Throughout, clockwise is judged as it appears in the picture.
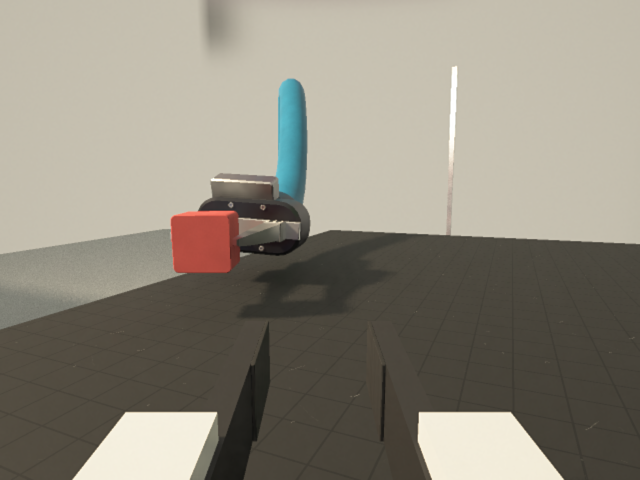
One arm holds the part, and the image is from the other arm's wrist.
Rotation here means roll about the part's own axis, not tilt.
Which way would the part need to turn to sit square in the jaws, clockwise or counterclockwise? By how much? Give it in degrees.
4° clockwise

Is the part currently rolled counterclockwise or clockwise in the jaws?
Counterclockwise
